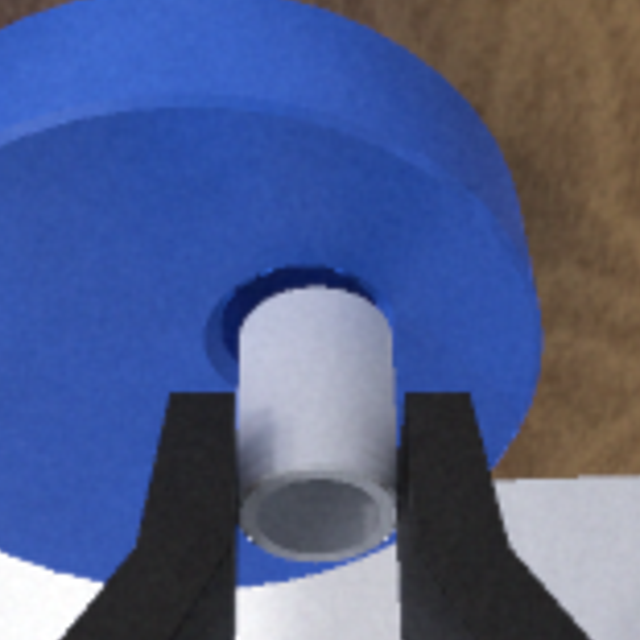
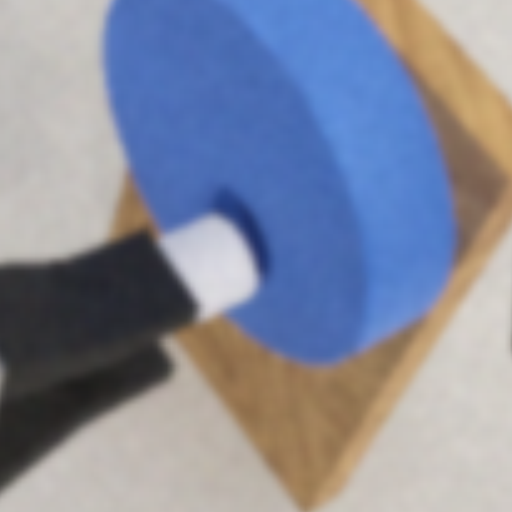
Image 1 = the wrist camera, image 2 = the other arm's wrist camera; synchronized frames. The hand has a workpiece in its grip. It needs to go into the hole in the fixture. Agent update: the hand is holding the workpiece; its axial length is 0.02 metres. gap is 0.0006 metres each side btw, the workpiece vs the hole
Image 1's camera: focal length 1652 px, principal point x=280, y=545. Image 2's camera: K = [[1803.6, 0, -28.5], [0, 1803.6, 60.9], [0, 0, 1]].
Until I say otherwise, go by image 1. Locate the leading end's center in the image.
x=315, y=341

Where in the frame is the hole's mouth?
x=300, y=338

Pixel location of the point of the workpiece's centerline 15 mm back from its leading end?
x=317, y=471

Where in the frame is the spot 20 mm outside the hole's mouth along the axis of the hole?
x=312, y=505

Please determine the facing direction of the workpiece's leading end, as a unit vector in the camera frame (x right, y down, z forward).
[0.00, -0.81, 0.59]

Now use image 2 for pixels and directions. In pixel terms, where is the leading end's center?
x=228, y=257

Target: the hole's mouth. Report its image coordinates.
x=235, y=234

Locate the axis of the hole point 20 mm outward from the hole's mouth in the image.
x=130, y=290

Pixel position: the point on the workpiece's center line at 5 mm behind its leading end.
x=201, y=269

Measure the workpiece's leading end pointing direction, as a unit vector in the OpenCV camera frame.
[0.86, -0.34, 0.37]

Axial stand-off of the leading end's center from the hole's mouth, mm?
2.8 mm

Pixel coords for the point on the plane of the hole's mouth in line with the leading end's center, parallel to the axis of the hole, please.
x=242, y=249

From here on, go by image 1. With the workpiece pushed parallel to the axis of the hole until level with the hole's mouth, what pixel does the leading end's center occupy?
x=313, y=320

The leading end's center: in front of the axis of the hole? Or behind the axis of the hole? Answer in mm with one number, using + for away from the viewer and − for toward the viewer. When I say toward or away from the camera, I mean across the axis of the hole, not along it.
-2.2

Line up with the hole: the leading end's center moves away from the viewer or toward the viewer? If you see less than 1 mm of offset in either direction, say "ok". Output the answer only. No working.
Away

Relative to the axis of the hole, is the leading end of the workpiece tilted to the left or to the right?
Right

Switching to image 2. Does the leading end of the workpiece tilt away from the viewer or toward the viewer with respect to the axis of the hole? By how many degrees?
Away, 2°
